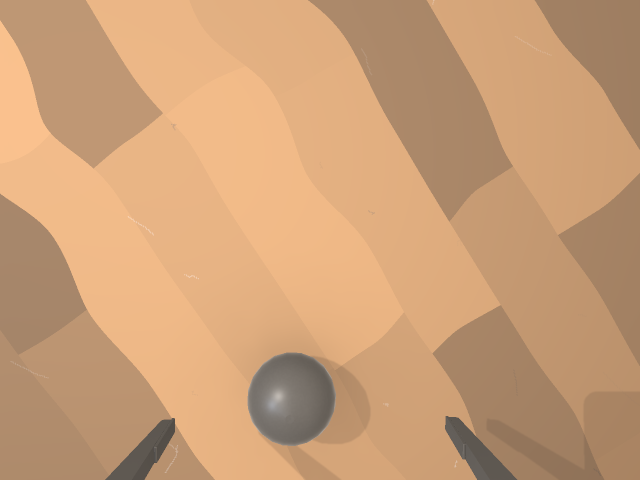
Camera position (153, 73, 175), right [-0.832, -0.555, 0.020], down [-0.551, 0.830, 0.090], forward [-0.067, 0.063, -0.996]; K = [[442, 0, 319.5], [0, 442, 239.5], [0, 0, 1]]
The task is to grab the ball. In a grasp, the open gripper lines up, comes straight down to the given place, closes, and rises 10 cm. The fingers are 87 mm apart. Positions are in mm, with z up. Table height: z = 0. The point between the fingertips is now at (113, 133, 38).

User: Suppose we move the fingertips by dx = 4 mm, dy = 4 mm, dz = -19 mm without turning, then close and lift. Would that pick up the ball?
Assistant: Yes

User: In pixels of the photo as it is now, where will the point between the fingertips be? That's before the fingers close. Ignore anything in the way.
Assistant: (297, 400)

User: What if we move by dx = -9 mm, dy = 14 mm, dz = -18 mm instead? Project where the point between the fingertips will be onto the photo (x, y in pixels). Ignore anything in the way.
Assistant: (309, 443)

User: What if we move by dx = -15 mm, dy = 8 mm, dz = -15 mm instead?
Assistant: (332, 442)
